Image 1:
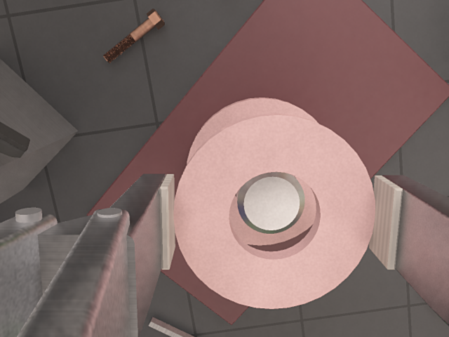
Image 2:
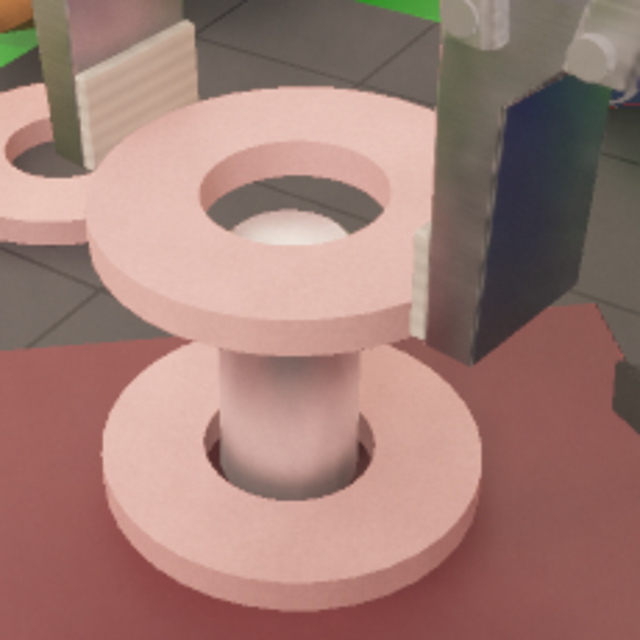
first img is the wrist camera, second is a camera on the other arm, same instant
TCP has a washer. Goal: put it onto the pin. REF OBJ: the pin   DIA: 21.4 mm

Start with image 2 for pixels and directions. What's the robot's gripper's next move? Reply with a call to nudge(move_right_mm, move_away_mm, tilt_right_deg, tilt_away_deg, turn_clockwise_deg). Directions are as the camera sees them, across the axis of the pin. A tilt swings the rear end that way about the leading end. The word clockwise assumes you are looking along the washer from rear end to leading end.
nudge(-0.9, -1.0, 1, 0, 0)
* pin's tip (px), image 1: (271, 203)
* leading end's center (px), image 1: (272, 210)
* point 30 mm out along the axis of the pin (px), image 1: (284, 240)
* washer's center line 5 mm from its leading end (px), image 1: (274, 215)
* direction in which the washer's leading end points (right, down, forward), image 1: [-0.02, -0.21, 0.98]
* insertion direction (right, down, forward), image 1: [-0.02, -0.23, 0.97]
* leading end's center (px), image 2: (294, 225)
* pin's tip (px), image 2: (288, 243)
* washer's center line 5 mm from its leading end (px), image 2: (294, 196)
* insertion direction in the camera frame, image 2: [0.08, 0.83, 0.56]
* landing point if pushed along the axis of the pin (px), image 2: (294, 239)
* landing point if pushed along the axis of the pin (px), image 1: (271, 207)
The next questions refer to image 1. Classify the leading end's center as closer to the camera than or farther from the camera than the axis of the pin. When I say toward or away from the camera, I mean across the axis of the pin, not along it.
farther
